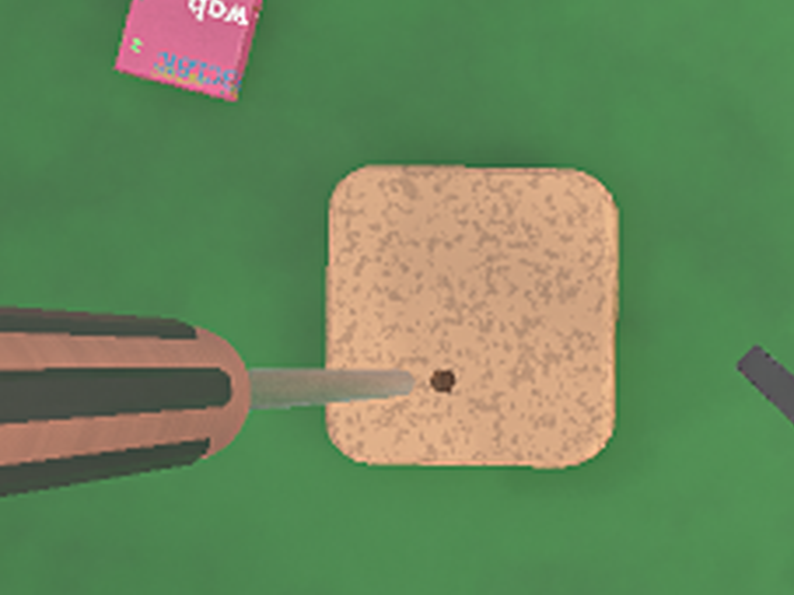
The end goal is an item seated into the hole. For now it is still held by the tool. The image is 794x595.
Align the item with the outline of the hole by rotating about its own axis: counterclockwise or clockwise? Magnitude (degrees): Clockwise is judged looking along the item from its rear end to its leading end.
Unclear from this view: somewhere between 15° clockwise and 17° counterclockwise. I'd look again from closer, or from another side.
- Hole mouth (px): (442, 380)
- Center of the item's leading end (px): (402, 382)
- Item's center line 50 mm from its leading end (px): (301, 387)
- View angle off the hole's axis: 17°
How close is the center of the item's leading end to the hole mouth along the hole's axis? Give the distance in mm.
Unclear at this size: about 6 to 35 mm. A closer look would settle it.
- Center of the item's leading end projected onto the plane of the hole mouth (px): (441, 380)
